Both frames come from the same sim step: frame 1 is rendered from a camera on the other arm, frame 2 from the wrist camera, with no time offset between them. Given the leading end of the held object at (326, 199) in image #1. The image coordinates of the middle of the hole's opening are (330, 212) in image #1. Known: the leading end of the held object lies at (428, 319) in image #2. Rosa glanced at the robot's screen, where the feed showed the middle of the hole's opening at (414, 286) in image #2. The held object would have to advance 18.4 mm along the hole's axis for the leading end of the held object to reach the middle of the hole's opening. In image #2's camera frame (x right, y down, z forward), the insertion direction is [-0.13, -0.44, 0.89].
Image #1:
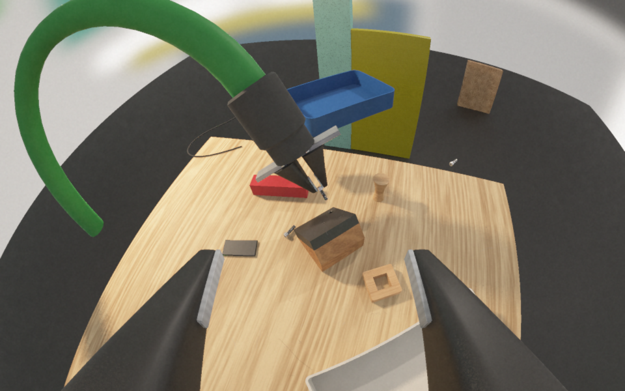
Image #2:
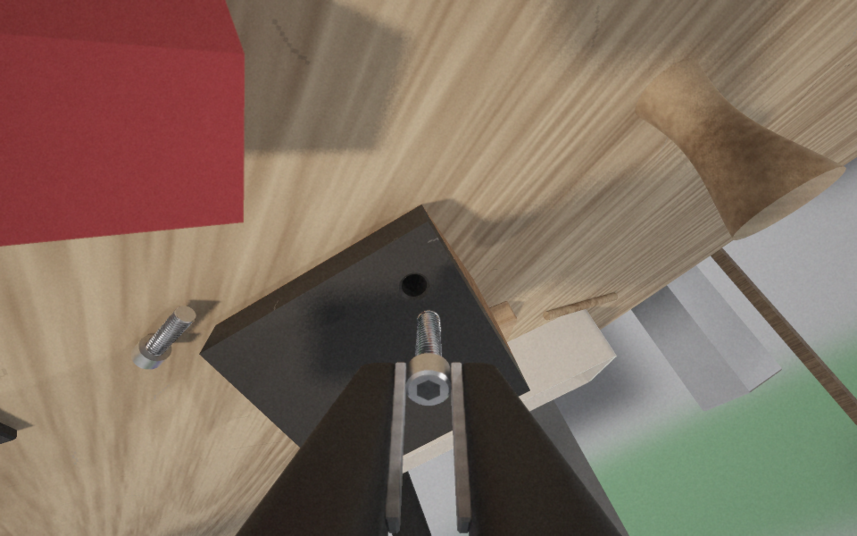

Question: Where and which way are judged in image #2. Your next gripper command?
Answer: Tilt the held object's rear end 7.3° right, pivoting on its tip. Move the held object 1 mm left and 2 mm to the far side. Then guide it straight in.
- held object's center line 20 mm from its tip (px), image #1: (319, 187)
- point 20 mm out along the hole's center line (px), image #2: (423, 332)
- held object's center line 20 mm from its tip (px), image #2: (428, 385)
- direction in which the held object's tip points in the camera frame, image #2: [0.00, -0.45, 0.89]
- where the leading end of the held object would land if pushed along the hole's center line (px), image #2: (419, 279)
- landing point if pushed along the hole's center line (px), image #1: (331, 211)

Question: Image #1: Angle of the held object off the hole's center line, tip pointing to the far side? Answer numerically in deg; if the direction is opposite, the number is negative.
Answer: -0.7
